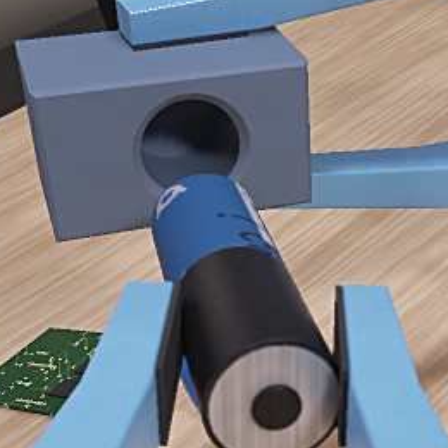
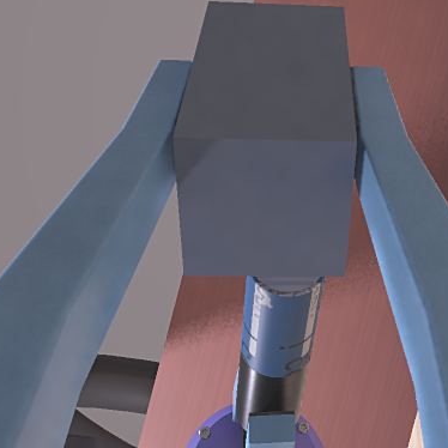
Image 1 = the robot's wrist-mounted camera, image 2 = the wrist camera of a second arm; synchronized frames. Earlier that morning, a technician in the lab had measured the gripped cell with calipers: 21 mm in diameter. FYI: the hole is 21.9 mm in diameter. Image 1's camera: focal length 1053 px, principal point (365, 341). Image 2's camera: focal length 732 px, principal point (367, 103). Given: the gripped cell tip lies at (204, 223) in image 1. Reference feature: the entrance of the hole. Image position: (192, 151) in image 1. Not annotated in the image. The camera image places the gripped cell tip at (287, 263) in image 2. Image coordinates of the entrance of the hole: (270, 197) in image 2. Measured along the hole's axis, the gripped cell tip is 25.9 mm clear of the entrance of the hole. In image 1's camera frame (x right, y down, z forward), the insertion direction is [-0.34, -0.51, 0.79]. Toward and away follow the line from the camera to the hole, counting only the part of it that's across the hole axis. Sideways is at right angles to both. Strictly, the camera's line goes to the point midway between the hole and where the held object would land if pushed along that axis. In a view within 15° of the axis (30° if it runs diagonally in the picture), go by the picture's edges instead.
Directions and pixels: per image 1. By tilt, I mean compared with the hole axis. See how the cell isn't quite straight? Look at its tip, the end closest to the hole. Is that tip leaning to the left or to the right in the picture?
Right
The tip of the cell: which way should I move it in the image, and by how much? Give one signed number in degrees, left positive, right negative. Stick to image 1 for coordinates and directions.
2°
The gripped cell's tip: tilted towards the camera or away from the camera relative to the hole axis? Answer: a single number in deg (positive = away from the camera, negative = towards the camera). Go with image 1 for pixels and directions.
5
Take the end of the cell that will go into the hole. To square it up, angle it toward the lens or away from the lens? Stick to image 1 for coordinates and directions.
Toward the lens
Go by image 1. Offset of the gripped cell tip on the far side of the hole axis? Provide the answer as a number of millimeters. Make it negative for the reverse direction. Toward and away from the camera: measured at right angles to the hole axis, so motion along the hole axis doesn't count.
3
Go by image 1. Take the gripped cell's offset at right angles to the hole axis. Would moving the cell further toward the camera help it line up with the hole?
Yes
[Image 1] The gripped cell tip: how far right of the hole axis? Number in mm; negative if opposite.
-5
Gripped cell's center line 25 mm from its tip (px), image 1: (224, 275)
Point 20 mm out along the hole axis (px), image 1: (214, 188)
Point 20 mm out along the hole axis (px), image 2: (270, 257)
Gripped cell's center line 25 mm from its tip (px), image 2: (279, 321)
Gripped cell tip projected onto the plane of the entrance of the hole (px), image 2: (289, 187)
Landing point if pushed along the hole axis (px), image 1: (178, 173)
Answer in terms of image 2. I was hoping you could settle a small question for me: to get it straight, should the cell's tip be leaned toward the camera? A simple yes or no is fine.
No
